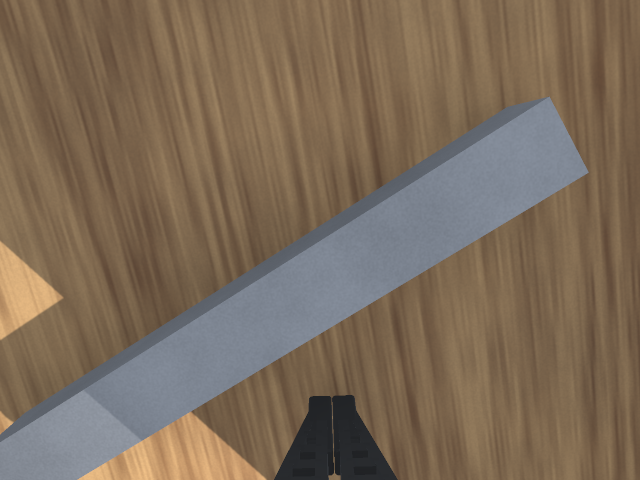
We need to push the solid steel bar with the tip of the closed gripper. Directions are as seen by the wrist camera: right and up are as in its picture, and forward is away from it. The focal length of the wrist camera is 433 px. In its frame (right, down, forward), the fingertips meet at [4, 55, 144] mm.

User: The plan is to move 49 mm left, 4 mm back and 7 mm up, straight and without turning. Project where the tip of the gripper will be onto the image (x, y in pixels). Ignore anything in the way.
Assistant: [180, 390]

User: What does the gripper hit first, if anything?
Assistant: The solid steel bar

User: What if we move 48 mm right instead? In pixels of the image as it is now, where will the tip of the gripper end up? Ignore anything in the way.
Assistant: [476, 406]

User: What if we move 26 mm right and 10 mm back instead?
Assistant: [418, 418]

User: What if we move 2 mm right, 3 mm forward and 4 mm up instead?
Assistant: [337, 390]
